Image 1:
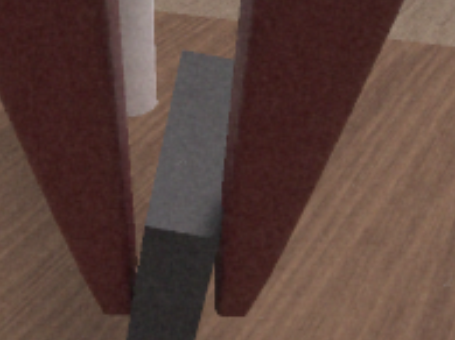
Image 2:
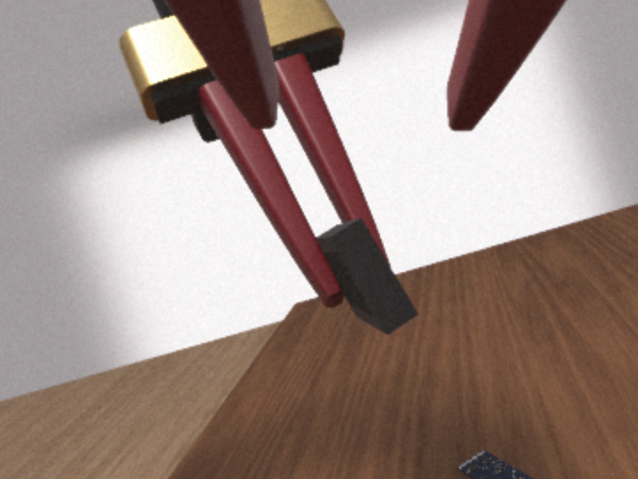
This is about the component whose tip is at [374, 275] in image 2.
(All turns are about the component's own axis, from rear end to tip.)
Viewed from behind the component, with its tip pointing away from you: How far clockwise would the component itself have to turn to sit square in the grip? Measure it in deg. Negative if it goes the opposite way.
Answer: -8
